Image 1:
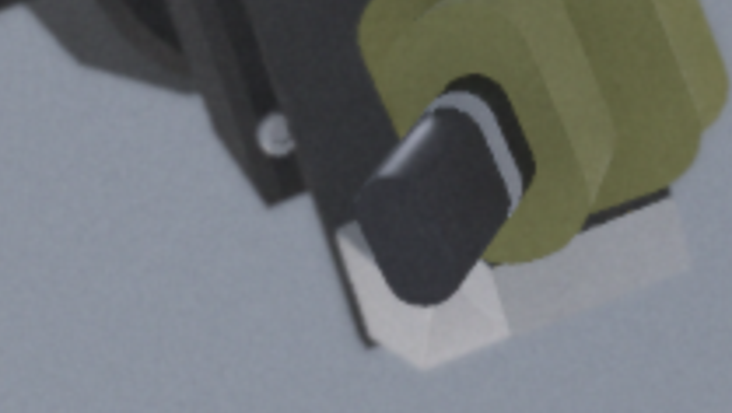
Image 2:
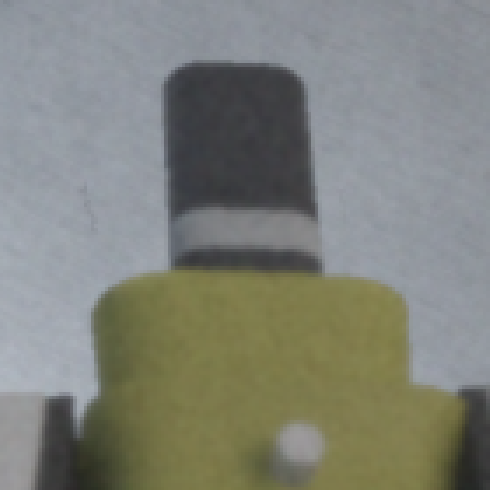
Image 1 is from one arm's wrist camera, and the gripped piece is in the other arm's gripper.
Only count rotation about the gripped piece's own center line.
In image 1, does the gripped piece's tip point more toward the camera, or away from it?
Toward

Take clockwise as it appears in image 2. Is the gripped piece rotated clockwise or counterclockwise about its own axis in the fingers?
Clockwise

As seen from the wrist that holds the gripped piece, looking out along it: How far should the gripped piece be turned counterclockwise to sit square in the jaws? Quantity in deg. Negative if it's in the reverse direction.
8

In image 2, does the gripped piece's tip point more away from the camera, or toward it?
Away
